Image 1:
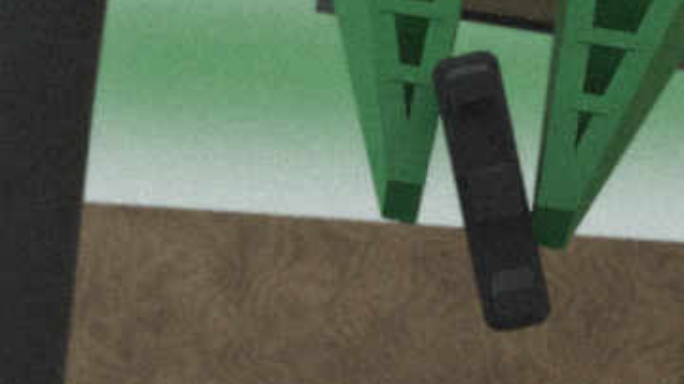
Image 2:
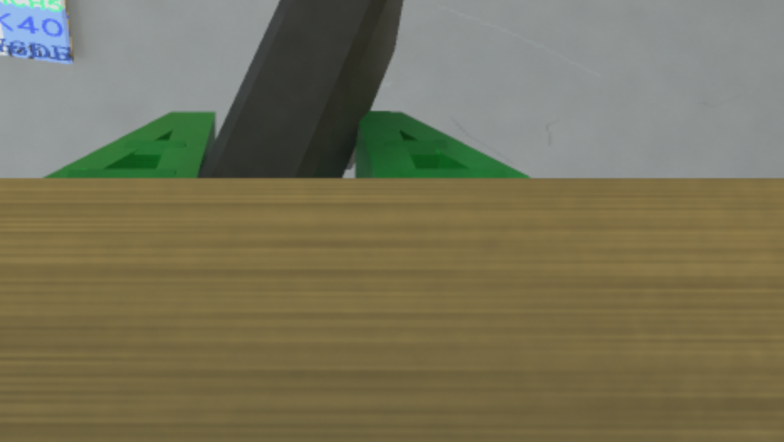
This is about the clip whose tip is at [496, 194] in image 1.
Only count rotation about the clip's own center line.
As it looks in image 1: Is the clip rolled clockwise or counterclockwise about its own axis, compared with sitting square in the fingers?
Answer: Counterclockwise

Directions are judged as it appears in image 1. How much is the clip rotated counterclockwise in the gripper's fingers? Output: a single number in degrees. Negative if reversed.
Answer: 23

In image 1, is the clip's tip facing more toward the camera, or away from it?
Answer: Toward

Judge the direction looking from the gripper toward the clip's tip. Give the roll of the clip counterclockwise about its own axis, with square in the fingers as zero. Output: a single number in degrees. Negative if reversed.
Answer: -23
